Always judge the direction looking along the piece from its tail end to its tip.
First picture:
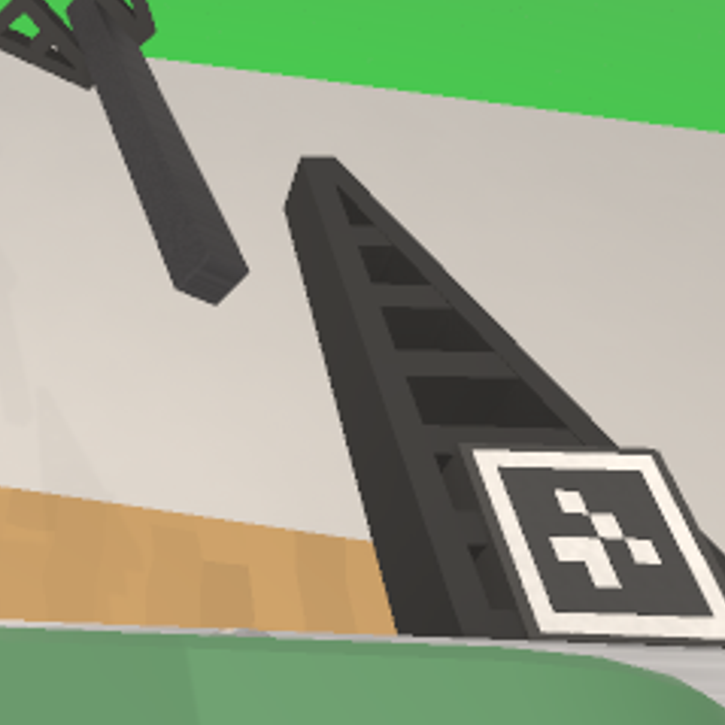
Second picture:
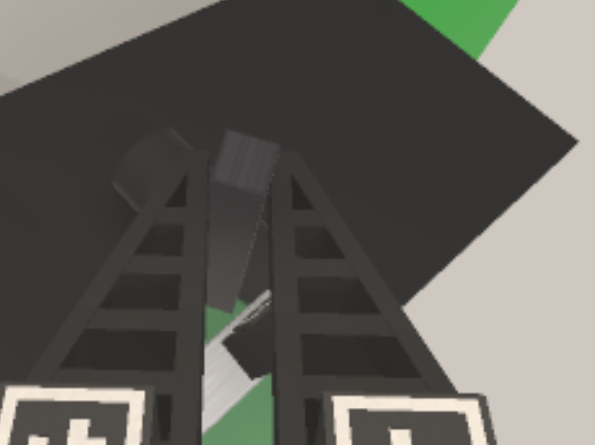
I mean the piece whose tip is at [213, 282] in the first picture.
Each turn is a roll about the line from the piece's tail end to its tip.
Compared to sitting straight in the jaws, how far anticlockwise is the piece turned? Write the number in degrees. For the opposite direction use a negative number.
-16

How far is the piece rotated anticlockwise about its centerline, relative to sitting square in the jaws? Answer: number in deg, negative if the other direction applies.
-16
